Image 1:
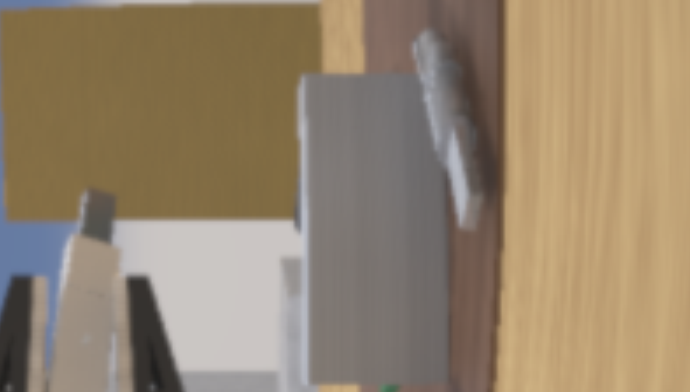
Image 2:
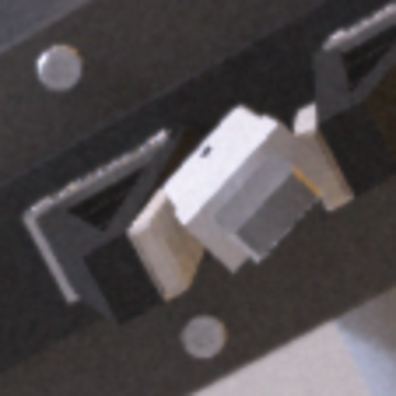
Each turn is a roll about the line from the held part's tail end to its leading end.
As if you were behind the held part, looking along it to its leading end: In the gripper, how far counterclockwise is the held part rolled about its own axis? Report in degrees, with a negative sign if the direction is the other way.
-18
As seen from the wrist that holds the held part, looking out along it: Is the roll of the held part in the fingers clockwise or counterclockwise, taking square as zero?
Clockwise
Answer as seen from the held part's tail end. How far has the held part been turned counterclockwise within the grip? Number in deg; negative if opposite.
-18
